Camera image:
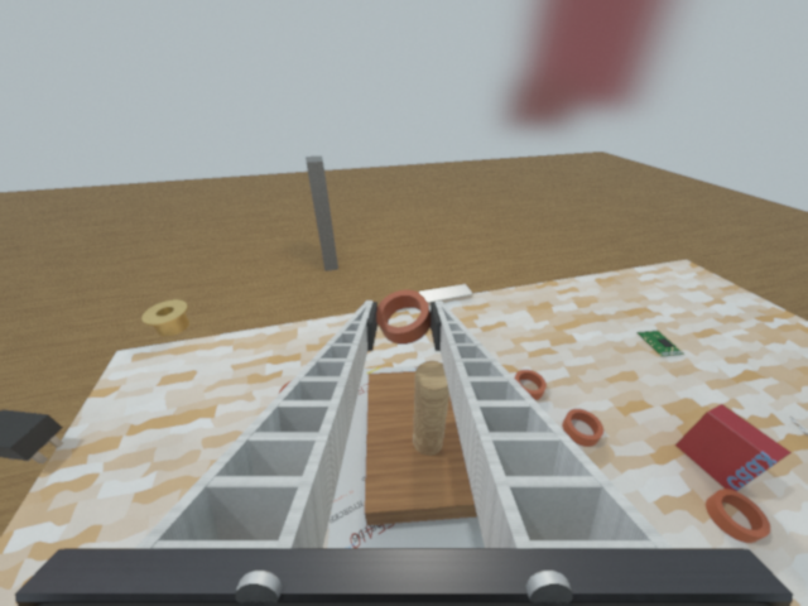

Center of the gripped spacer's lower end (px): [406, 322]
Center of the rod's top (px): [433, 374]
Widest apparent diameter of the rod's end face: 37 px
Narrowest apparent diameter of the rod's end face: 28 px
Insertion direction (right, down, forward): [0.00, 0.80, 0.60]
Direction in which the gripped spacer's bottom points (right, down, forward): [0.22, 0.63, 0.75]
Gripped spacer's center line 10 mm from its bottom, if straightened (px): [406, 307]
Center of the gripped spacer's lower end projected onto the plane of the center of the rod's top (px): [406, 352]
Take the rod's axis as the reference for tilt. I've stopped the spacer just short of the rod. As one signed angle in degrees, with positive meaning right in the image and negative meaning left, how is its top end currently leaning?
-12°
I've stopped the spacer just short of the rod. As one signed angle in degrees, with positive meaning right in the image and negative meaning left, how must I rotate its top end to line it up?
12°
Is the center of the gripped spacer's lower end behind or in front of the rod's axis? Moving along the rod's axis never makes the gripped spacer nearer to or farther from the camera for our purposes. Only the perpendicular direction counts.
Behind
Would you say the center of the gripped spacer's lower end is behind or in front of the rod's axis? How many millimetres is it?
14.4 mm behind
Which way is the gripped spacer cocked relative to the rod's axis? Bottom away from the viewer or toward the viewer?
Away
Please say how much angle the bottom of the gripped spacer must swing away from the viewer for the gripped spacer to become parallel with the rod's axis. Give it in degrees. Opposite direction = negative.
-14
